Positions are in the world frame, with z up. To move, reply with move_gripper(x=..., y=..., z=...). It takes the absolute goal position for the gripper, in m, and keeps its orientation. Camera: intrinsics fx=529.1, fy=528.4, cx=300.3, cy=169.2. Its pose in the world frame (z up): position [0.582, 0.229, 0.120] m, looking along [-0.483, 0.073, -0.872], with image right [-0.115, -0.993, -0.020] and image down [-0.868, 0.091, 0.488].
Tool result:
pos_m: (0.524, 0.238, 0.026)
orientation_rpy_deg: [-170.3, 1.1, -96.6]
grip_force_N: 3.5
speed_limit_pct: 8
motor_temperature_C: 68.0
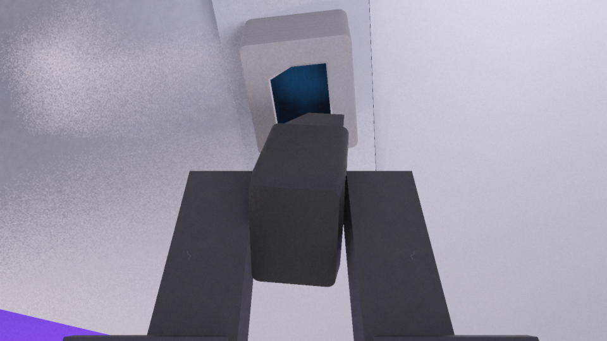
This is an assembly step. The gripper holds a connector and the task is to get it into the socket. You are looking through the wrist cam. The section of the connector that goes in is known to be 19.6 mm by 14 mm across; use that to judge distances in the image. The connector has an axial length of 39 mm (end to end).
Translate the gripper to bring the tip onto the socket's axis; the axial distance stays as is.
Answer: move_gripper(x=0.529, y=0.240, z=0.027)
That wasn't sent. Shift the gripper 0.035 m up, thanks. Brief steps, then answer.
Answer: Now at (0.524, 0.238, 0.026)
Move by (0.000, 0.000, 0.035)
x: 0.524 + 0.000 = 0.524
y: 0.238 + 0.000 = 0.238
z: 0.026 + 0.035 = 0.061
Final answer: move_gripper(x=0.524, y=0.238, z=0.061)
